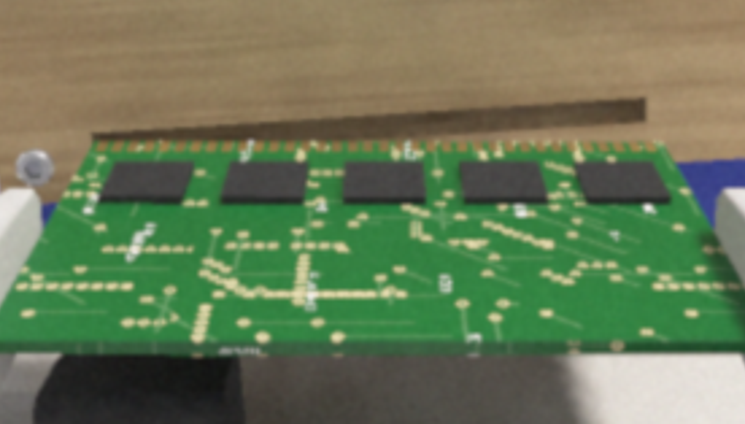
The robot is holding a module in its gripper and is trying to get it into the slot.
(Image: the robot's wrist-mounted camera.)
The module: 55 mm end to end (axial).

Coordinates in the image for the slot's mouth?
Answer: (370, 127)

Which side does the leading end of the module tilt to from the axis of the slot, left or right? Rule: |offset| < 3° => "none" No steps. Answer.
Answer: none

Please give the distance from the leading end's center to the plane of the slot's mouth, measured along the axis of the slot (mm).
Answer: 9.4

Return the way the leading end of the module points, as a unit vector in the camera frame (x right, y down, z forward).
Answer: [0.00, -0.30, 0.95]

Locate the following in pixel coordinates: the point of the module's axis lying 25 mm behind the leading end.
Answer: (378, 221)

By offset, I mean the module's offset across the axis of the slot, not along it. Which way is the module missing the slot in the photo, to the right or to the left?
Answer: It's missing it to the right.

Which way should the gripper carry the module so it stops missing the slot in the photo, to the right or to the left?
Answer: It should carry it to the left.

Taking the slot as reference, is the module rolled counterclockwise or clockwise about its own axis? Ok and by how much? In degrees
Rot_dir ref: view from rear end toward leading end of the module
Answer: 3° clockwise

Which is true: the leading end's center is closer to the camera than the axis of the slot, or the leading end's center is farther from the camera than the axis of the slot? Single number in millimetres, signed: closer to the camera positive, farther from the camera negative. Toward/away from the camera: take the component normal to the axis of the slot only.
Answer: +0.4

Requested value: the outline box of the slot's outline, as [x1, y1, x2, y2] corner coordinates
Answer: [90, 97, 646, 158]

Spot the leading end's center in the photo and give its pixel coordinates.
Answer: (378, 146)

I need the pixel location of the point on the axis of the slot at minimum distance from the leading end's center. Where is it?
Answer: (372, 150)

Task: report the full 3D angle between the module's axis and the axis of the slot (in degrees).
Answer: 2
